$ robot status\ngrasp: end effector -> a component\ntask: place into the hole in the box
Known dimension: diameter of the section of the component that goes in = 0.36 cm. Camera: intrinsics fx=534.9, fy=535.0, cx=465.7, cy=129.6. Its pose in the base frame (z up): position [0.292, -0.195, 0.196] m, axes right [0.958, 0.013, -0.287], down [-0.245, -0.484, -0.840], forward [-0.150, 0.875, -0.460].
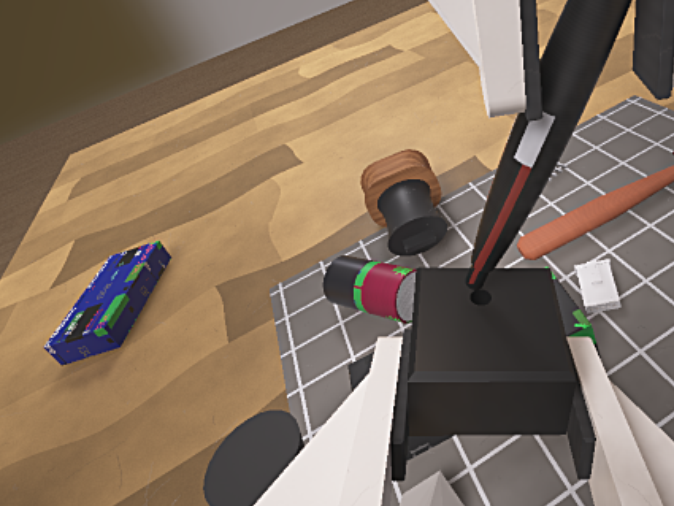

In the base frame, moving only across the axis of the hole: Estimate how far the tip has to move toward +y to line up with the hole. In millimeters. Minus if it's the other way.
-2
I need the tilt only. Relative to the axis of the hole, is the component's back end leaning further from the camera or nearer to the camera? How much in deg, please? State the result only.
Nearer, 7.8 degrees
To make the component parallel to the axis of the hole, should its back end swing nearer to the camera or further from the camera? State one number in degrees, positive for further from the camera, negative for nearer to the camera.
+7.8
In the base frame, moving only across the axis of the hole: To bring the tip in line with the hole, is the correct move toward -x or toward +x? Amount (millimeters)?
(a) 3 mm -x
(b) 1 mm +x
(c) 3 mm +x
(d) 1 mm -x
b
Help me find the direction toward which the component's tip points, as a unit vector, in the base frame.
[-0.52, 0.14, -0.84]
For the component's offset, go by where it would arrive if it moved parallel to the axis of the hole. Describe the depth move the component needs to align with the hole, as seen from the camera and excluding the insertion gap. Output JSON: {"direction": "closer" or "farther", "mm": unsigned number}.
{"direction": "closer", "mm": 2}
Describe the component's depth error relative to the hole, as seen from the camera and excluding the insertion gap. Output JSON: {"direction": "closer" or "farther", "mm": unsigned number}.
{"direction": "farther", "mm": 2}
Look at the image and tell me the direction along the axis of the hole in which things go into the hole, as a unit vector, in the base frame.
[-0.32, 0.00, -0.95]
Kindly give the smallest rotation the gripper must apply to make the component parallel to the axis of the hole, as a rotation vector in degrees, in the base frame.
[-8, -13, 3]
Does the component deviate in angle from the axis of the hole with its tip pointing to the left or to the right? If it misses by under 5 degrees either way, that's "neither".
Left
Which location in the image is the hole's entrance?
(480, 297)
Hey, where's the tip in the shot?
(474, 282)
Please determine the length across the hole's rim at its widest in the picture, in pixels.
22 px
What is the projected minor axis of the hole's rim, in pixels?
16 px
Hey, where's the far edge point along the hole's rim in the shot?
(481, 289)
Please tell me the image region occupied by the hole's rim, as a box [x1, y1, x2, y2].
[470, 289, 491, 305]
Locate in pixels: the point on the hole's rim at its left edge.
(470, 296)
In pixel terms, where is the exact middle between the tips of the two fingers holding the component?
(589, 95)
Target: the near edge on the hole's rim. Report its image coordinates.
(480, 305)
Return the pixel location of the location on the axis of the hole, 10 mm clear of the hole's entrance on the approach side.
(483, 257)
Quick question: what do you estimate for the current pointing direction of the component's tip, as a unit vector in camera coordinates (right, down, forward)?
[-0.26, 0.77, 0.59]
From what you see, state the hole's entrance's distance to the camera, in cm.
10.8 cm
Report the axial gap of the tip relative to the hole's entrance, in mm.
2 mm
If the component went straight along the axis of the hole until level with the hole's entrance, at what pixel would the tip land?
(473, 290)
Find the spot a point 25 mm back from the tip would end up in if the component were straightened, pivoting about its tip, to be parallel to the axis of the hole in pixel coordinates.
(479, 174)
